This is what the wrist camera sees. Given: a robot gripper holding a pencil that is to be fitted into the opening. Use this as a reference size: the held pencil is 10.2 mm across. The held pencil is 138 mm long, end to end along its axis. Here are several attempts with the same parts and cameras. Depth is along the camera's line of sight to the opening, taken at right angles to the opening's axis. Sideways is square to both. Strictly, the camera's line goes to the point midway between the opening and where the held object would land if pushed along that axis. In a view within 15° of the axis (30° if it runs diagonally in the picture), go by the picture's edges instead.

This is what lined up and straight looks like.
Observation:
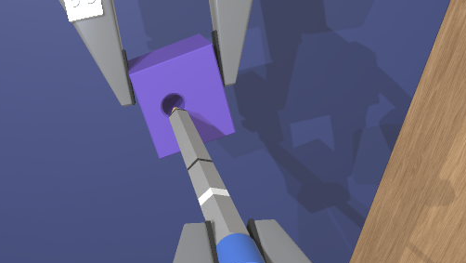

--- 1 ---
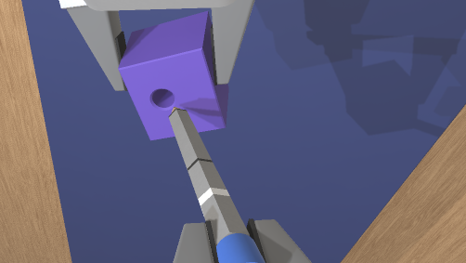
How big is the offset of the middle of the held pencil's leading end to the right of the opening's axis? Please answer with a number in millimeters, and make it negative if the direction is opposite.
+6.6
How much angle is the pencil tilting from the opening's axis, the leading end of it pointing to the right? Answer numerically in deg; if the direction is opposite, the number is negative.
-10
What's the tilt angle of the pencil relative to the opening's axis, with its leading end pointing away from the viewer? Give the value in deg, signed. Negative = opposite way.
+23
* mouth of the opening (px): (163, 99)
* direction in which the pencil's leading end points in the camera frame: [-0.04, -0.45, 0.89]

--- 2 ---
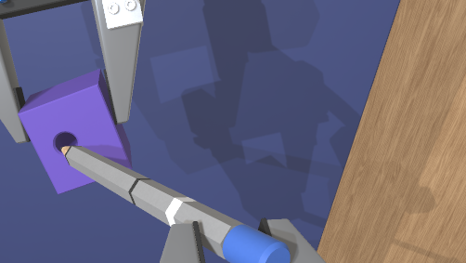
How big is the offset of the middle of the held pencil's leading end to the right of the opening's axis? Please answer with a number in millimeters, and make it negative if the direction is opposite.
-1.7
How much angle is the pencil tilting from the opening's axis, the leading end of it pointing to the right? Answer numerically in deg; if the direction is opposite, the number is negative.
-23
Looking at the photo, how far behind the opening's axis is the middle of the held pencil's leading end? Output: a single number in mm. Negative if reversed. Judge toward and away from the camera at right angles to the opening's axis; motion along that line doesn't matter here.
-1.4
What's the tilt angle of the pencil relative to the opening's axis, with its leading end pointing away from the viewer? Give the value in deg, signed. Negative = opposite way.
+17
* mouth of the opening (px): (66, 144)
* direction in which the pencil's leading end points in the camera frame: [-0.49, -0.27, 0.83]

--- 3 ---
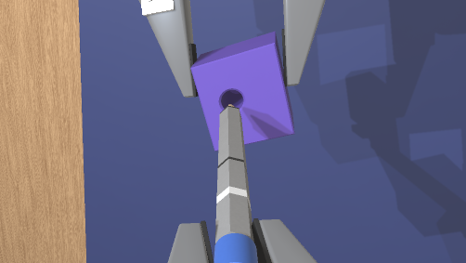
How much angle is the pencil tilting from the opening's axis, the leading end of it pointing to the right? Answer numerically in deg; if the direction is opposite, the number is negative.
-5
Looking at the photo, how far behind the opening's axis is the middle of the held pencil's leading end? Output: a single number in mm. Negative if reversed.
-1.7
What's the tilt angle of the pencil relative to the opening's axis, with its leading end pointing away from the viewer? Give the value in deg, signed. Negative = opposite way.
+2
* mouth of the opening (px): (232, 101)
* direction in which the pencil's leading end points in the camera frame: [0.18, -0.46, 0.87]

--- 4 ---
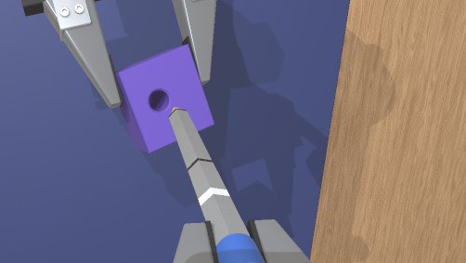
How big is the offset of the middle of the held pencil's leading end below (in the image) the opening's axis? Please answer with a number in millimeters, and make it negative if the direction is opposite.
+2.7
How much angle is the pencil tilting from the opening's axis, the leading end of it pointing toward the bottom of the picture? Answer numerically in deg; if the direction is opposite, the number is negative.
-15
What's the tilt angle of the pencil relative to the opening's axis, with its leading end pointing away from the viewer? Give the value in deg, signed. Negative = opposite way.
+10
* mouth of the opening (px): (159, 100)
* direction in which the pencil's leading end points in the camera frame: [-0.04, -0.45, 0.89]

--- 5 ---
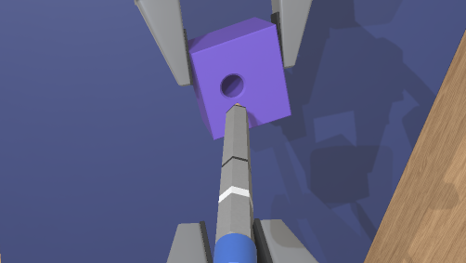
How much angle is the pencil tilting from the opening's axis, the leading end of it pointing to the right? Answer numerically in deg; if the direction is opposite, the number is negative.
+14
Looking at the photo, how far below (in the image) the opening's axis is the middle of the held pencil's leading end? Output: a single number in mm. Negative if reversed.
+5.8
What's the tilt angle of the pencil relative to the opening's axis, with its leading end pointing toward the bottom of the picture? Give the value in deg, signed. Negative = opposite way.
-1
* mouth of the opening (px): (233, 86)
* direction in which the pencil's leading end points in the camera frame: [0.21, -0.46, 0.86]
